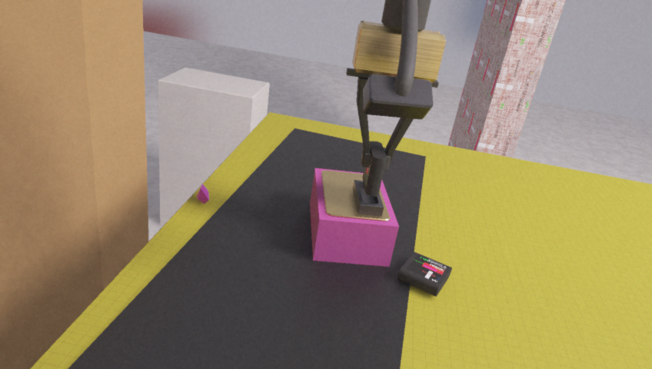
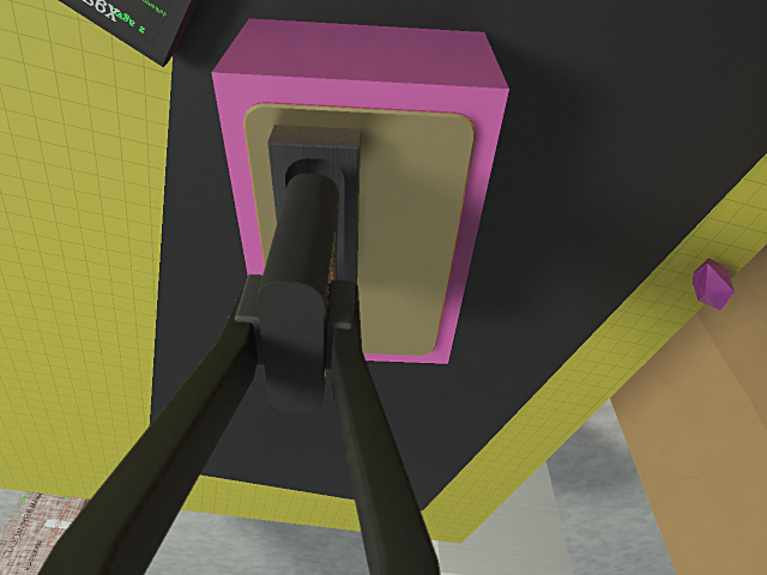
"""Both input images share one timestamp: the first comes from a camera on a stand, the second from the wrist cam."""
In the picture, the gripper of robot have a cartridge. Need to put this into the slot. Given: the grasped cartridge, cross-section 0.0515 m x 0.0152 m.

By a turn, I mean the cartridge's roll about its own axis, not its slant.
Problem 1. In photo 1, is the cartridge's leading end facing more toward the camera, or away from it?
away
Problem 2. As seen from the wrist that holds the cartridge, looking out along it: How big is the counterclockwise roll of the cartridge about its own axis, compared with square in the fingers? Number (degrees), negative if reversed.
0
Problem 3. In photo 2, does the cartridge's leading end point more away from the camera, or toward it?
away
